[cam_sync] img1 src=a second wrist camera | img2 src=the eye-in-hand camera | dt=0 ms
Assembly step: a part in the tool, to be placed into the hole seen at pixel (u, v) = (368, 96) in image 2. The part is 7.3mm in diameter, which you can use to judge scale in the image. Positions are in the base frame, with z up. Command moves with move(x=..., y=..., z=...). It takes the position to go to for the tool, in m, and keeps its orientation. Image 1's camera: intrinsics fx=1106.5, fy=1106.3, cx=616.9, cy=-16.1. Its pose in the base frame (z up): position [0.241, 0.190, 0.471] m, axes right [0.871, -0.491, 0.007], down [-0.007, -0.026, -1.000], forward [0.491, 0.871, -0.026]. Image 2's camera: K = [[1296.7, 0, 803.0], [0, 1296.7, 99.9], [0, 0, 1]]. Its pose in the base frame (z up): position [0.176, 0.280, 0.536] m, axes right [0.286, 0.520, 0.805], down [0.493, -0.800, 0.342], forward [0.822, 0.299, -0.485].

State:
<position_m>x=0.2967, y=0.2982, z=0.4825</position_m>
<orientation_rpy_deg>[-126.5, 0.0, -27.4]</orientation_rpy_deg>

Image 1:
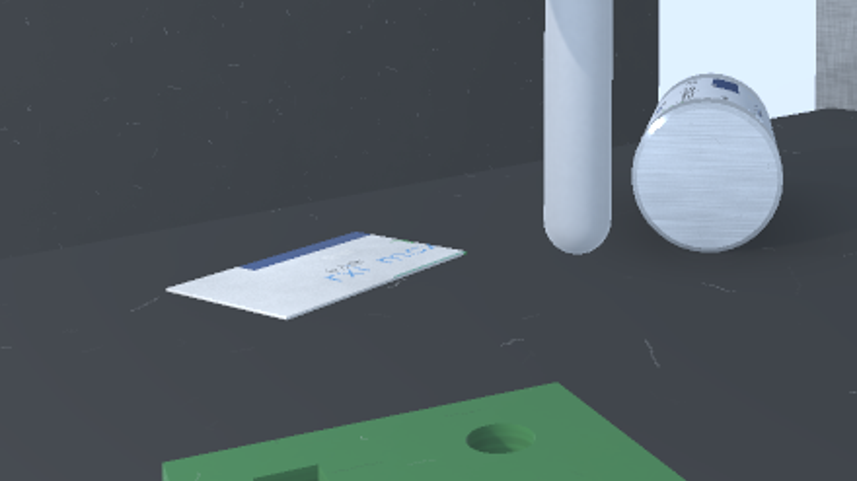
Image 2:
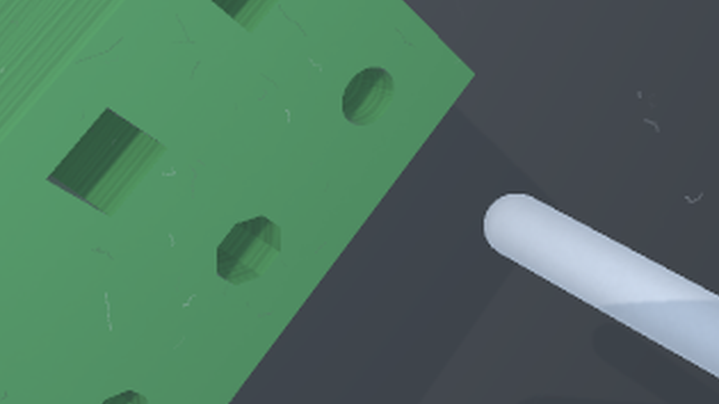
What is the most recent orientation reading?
[-126.5, 0.0, -27.4]
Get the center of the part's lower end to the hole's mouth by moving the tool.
move(x=0.2895, y=0.3021, z=0.4622)
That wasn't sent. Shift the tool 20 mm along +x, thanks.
move(x=0.3167, y=0.2982, z=0.4825)
